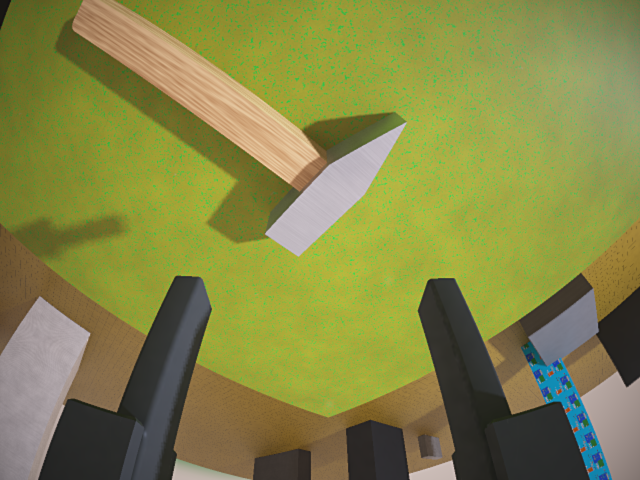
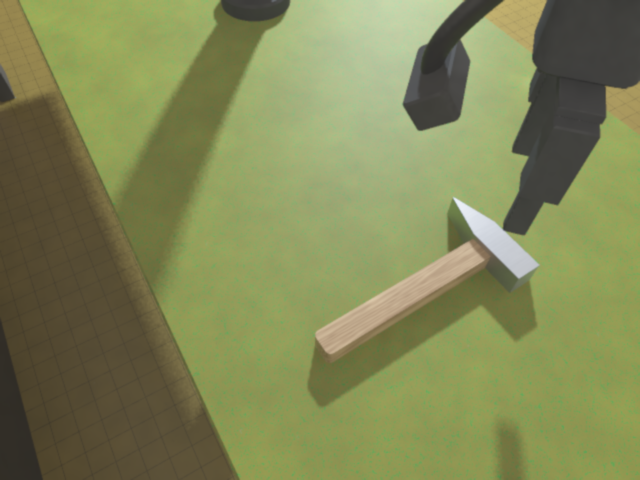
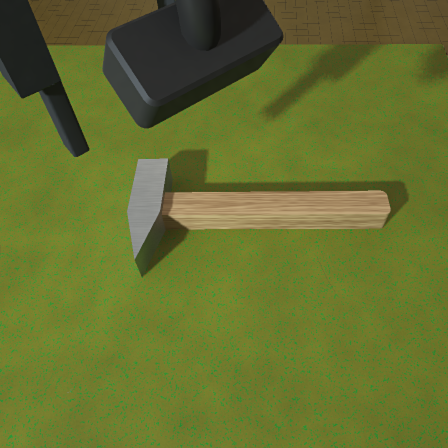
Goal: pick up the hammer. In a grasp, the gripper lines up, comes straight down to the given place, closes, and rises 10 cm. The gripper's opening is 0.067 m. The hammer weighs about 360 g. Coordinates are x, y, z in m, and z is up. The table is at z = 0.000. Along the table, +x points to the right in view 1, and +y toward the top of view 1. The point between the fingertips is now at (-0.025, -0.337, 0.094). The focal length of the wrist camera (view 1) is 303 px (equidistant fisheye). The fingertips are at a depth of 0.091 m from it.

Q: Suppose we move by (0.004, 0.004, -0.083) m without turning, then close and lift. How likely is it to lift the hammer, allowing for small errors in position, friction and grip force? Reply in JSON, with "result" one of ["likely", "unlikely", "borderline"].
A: {"result": "borderline"}

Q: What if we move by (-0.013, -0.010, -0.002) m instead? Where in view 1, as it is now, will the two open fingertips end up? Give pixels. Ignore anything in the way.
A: (183, 306) and (377, 311)

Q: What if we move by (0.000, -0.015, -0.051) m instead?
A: (244, 238) and (386, 239)

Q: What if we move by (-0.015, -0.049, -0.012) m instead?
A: (211, 346) and (357, 350)

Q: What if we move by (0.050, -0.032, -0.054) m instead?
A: (348, 261) and (467, 261)
